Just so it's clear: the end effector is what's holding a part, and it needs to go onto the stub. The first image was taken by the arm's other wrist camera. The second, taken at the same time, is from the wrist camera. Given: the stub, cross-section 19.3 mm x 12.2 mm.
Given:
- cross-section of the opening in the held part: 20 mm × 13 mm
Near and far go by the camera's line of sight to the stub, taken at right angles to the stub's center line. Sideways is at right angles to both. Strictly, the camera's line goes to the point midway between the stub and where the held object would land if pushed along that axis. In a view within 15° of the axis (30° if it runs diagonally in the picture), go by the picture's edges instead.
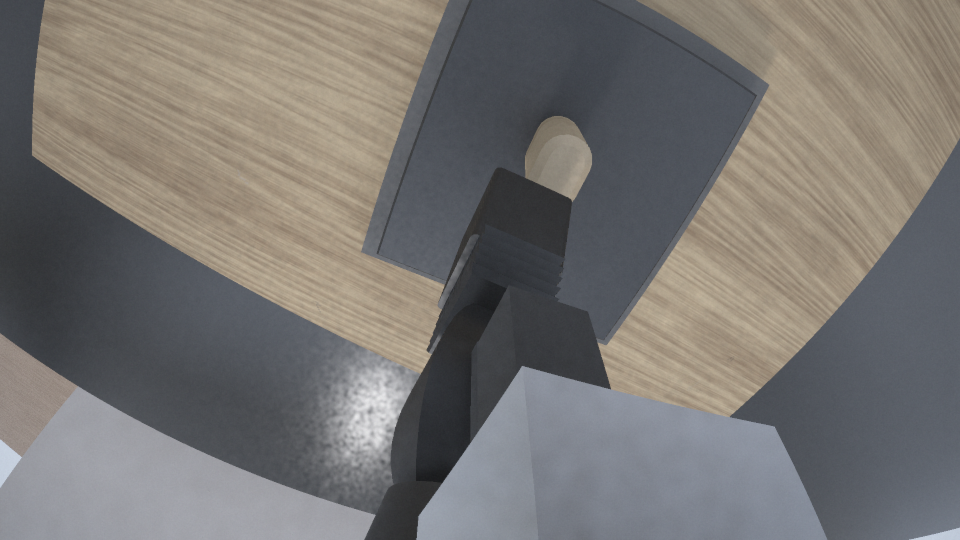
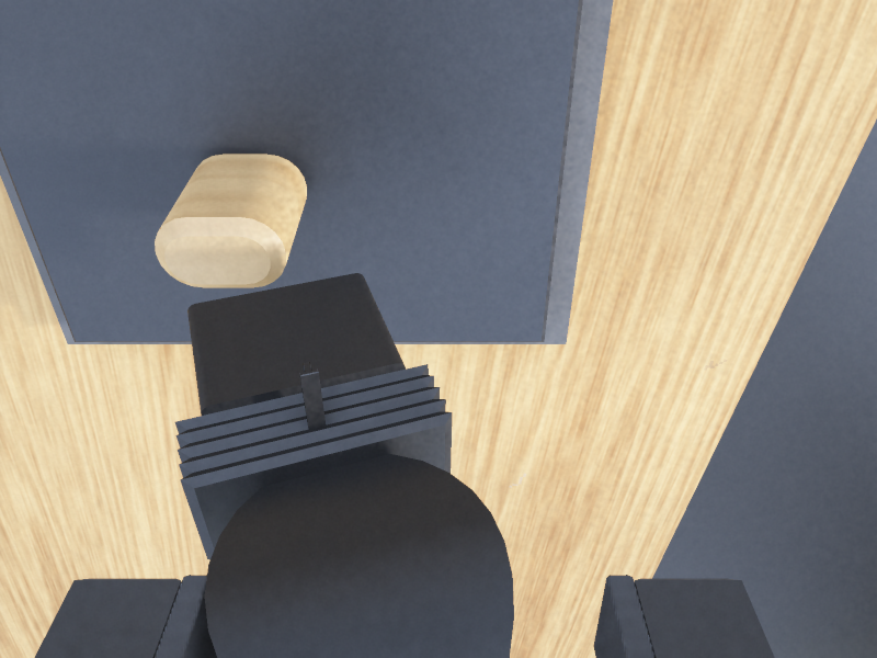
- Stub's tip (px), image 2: [217, 260]
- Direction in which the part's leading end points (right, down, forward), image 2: [-0.33, -0.60, 0.73]
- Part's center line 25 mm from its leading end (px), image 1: [488, 313]
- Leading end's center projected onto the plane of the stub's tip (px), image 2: [295, 297]
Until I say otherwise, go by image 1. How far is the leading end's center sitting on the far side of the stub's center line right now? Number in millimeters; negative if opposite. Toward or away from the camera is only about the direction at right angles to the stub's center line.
5.8
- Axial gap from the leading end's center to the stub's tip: 9.1 mm
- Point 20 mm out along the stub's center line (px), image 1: [568, 211]
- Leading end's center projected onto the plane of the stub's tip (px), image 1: [514, 204]
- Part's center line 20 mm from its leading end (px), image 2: [314, 434]
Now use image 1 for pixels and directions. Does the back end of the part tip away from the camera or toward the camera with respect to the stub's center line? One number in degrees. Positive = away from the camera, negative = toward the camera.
16
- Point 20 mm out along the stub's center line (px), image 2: [178, 347]
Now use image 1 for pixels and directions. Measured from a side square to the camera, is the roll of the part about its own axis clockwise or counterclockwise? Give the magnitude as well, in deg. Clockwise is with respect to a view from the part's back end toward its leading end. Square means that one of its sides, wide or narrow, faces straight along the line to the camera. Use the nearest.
11 degrees clockwise
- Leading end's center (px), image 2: [285, 334]
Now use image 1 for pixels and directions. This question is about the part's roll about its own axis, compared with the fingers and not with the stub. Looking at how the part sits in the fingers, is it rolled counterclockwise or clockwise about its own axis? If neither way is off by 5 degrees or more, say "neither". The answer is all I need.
neither
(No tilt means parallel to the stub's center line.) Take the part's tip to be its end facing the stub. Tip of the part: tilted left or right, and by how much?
Right by 11°
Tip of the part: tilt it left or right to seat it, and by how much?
Left by 11°
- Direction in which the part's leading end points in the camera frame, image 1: [0.23, -0.72, 0.65]
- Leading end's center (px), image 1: [513, 221]
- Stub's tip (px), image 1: [559, 176]
